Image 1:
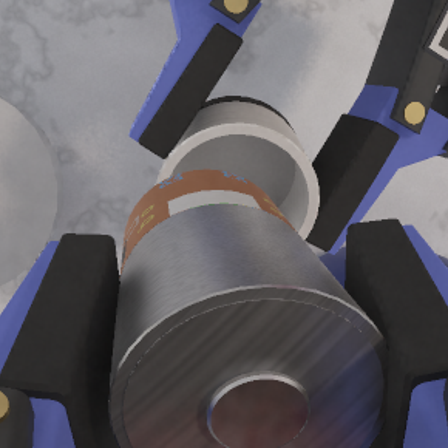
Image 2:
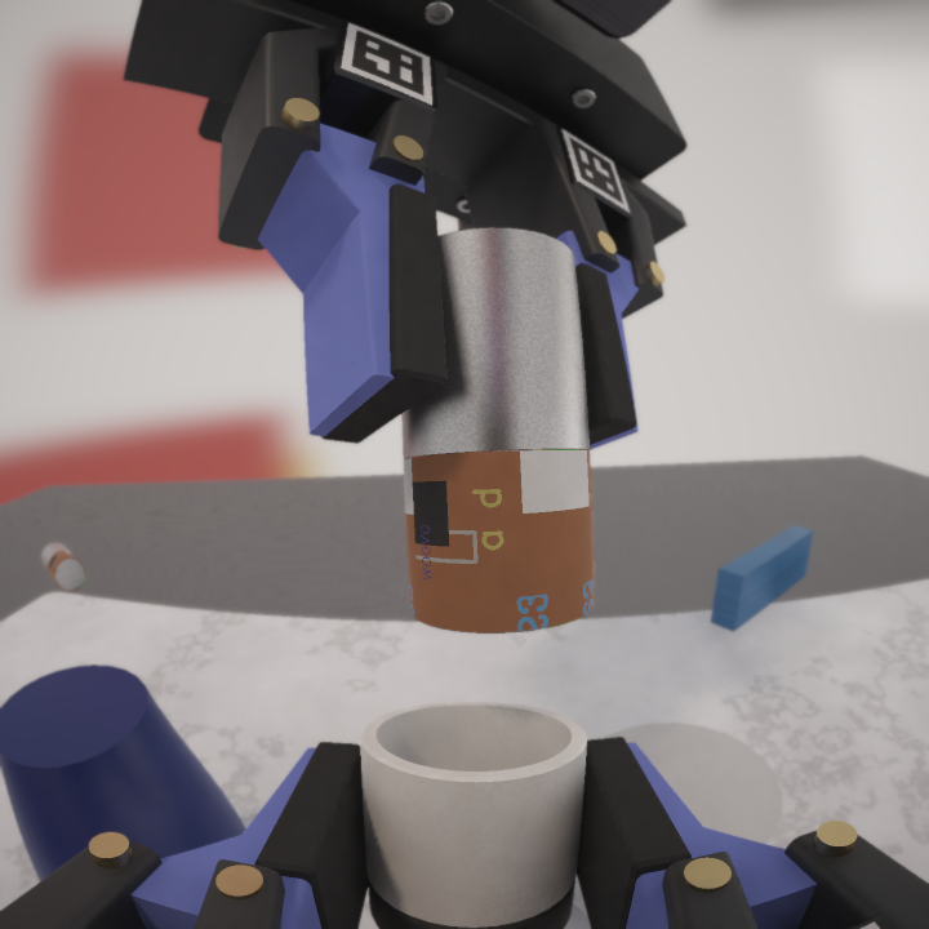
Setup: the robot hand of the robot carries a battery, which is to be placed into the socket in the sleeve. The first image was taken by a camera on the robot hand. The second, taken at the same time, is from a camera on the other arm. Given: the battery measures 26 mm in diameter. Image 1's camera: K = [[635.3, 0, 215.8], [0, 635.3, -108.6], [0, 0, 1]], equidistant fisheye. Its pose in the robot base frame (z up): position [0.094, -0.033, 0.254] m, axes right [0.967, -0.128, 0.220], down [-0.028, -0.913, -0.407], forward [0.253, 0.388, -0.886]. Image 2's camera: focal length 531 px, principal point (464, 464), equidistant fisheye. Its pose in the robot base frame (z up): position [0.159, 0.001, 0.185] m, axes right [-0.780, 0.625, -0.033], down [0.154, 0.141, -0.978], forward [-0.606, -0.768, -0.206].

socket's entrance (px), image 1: (237, 201)
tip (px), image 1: (204, 244)
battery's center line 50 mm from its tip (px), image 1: (257, 409)
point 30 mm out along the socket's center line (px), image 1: (242, 269)
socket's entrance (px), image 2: (473, 732)
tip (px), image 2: (502, 608)
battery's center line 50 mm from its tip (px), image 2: (486, 264)
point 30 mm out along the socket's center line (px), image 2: (476, 517)
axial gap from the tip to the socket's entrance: 17 mm
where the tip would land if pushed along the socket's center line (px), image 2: (500, 722)
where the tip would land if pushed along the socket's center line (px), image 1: (206, 209)

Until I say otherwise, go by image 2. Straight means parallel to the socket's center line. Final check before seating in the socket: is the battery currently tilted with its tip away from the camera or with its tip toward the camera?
It is tilted with its tip 7° away from the camera.

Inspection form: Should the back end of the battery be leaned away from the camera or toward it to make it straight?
The back end should be leaned 7° away from the camera.

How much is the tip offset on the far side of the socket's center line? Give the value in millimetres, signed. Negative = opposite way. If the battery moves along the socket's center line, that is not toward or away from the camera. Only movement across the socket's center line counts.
4

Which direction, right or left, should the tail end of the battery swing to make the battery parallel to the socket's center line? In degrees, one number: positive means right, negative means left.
3

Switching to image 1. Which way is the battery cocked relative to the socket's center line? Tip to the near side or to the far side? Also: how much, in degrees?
far side, 4°
